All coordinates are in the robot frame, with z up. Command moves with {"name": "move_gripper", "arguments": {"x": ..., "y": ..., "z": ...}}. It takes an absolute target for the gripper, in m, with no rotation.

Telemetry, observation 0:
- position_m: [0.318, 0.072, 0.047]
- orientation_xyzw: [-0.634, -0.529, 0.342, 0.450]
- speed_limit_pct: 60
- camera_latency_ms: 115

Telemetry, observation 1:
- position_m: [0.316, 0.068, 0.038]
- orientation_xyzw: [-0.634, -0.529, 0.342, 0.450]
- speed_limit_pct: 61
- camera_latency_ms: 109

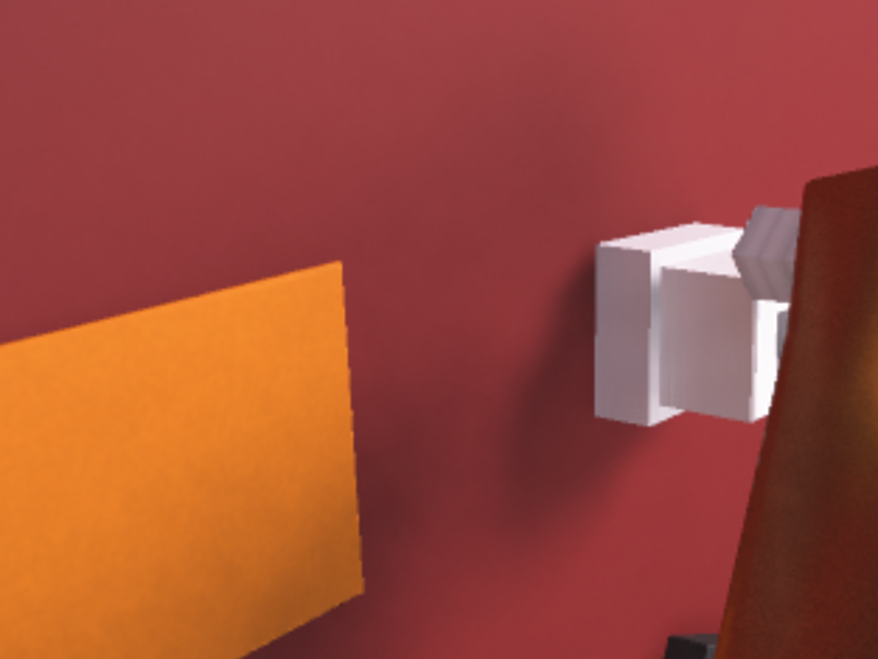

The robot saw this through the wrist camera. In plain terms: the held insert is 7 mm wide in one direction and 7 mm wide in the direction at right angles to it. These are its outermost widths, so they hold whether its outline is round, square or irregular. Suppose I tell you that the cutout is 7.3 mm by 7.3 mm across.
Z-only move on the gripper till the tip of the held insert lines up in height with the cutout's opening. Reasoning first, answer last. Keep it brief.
Now at [0.316, 0.068, 0.038]
Move by [0.000, 0.000, -0.002]
x: 0.316 + 0.000 = 0.316
y: 0.068 + 0.000 = 0.068
z: 0.038 - 0.002 = 0.036
Final answer: {"name": "move_gripper", "arguments": {"x": 0.316, "y": 0.068, "z": 0.036}}
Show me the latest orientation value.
[-0.634, -0.529, 0.342, 0.450]
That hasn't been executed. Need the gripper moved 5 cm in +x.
{"name": "move_gripper", "arguments": {"x": 0.366, "y": 0.068, "z": 0.038}}
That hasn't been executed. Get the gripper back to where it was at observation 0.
{"name": "move_gripper", "arguments": {"x": 0.318, "y": 0.072, "z": 0.047}}
